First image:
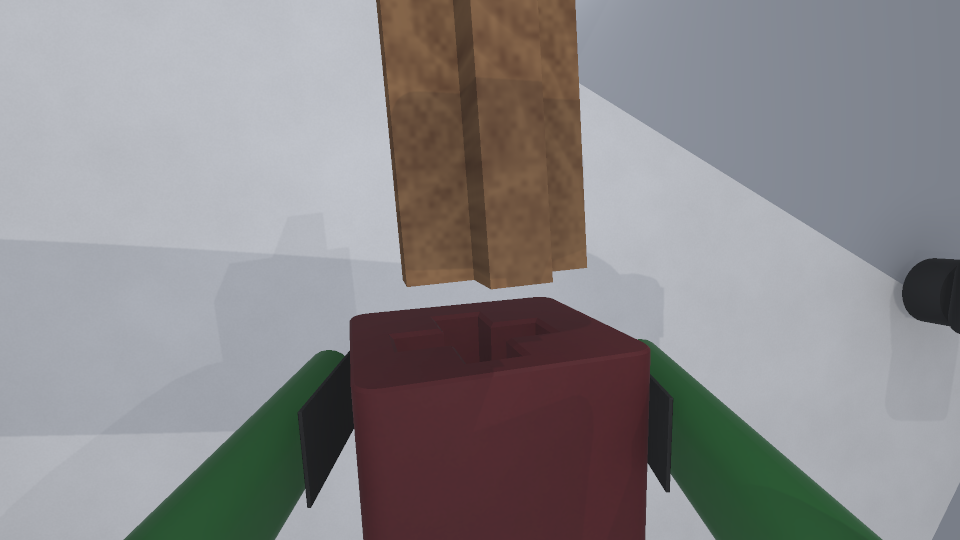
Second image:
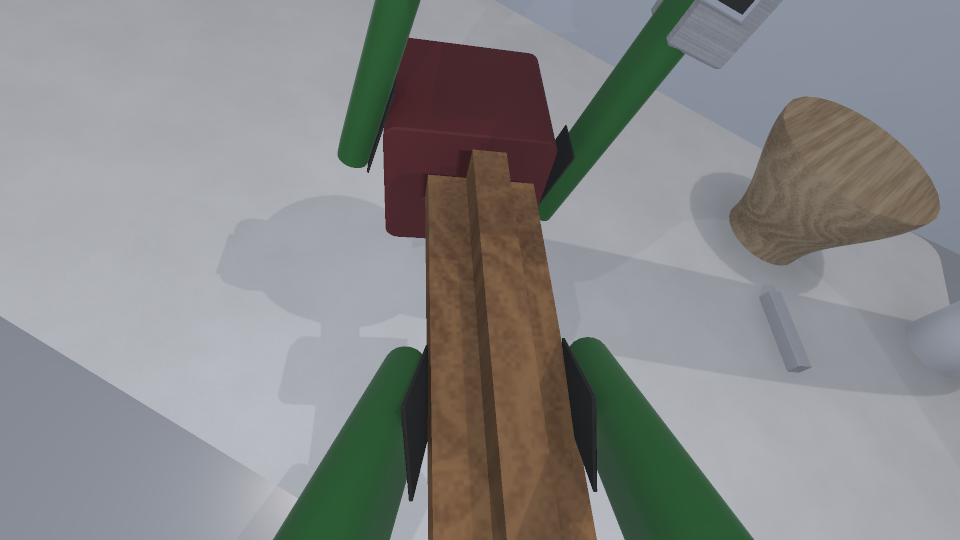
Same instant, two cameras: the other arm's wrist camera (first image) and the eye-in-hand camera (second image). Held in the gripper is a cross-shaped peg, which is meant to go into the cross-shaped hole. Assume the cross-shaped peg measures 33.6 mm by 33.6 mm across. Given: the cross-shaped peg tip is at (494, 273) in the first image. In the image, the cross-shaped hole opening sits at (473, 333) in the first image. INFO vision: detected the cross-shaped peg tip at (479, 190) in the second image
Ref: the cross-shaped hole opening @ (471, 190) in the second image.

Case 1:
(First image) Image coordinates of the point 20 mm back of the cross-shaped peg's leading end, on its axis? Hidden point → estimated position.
(486, 166)
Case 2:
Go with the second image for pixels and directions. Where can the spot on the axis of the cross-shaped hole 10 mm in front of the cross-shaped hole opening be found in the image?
(472, 210)
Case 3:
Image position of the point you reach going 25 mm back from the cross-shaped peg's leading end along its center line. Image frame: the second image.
(485, 254)
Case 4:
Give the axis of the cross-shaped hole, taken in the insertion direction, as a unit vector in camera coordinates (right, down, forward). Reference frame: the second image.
[-0.06, -0.81, 0.58]
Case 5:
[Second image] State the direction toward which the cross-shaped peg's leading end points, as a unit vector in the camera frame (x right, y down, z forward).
[-0.09, -0.84, 0.53]
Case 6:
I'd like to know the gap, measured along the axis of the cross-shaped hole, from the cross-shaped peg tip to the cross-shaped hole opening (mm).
16
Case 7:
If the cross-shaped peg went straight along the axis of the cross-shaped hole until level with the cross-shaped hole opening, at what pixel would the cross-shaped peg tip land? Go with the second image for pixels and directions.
(477, 156)
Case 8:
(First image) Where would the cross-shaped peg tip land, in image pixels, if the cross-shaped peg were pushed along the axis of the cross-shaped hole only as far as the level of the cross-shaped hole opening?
(496, 355)
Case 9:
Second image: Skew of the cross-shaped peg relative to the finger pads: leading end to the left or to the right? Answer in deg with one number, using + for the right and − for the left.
-2
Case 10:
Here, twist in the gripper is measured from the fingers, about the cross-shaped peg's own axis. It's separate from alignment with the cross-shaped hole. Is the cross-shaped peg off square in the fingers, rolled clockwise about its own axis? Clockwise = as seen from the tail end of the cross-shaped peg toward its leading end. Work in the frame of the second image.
yes
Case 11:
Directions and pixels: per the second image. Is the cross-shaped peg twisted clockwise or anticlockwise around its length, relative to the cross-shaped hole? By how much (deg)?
2 degrees clockwise
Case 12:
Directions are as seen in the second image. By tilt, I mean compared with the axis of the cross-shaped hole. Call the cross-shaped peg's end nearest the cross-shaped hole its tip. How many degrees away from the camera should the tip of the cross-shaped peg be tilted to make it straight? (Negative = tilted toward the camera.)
3°
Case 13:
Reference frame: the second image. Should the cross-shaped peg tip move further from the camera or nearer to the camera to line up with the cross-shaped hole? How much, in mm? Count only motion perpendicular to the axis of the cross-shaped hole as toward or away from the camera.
16 mm further
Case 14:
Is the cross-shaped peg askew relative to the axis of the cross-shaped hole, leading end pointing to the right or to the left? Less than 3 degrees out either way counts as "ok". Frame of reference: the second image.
ok
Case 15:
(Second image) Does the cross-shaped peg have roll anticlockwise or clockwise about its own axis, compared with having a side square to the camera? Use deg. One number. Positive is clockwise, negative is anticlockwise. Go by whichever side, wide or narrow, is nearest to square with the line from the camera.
+14
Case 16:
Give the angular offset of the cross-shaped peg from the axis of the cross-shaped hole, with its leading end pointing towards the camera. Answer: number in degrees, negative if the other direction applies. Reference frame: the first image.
+2
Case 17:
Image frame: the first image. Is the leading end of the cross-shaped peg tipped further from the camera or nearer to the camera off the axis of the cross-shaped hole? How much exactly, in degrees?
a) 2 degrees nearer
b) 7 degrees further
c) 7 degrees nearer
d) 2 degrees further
a
